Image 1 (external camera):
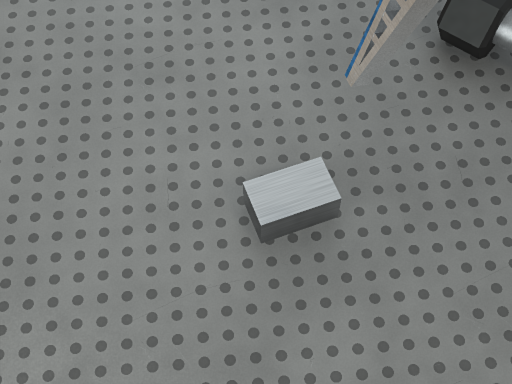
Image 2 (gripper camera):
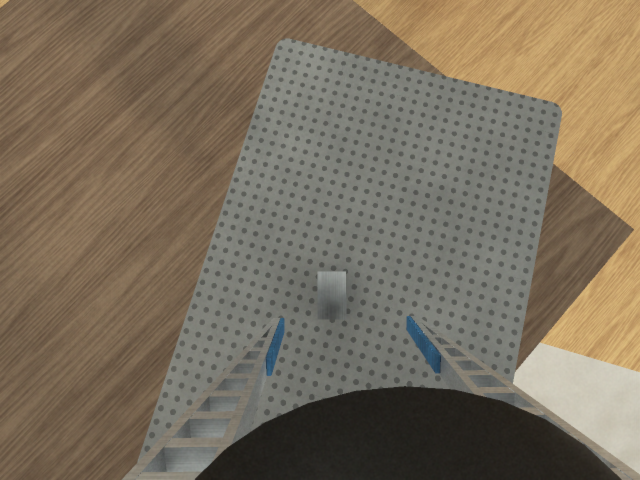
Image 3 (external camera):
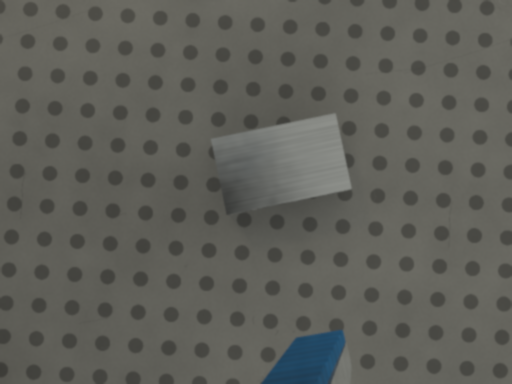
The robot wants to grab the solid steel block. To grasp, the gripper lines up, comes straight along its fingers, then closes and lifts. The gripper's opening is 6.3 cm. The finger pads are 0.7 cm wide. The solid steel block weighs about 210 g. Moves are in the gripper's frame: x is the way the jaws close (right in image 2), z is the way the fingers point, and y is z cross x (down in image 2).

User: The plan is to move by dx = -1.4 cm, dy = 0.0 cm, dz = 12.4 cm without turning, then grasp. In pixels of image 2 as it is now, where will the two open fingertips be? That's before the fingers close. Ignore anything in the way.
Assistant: (287, 269) and (353, 268)

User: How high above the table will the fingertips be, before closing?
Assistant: 2.6 cm

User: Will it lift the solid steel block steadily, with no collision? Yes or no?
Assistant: No

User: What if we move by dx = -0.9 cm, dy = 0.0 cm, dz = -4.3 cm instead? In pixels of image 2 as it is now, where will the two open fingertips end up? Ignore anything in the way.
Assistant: (245, 374) and (416, 372)

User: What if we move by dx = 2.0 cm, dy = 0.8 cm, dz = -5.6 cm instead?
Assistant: (324, 419) and (518, 417)
